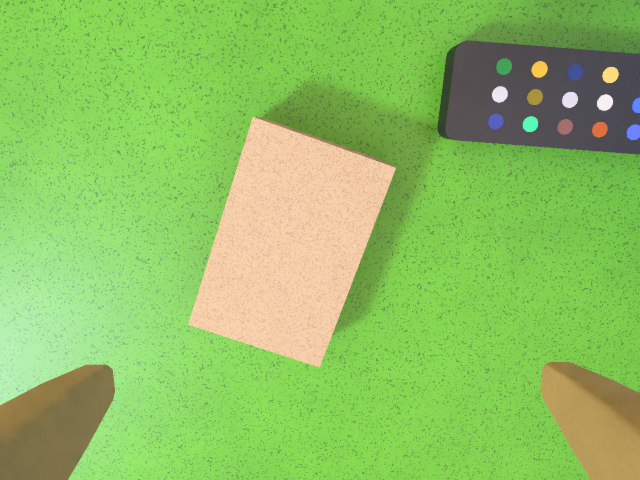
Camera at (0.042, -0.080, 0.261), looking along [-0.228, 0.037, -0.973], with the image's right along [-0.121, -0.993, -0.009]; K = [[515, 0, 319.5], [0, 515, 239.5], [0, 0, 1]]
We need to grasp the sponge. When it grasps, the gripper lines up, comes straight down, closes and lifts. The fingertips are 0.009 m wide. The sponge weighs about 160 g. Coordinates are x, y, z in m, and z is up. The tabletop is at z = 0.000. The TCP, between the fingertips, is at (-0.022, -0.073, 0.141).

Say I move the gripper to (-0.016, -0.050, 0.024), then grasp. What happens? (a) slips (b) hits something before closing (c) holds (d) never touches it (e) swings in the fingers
c
